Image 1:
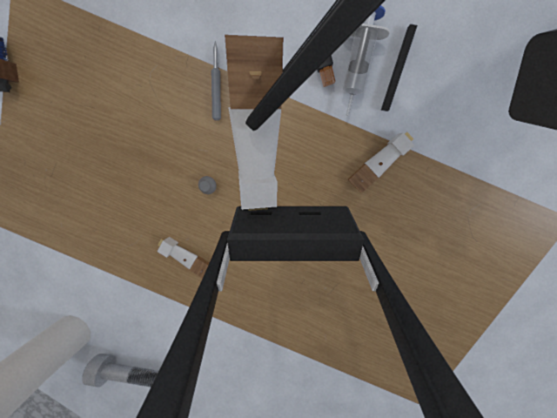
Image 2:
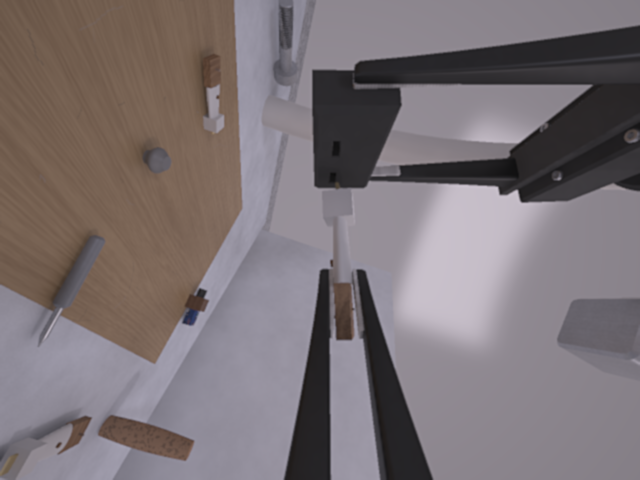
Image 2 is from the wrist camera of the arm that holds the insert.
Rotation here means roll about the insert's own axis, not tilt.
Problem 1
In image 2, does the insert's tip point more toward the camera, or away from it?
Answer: Away
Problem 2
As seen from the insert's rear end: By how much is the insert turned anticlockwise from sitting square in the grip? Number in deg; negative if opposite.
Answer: 9
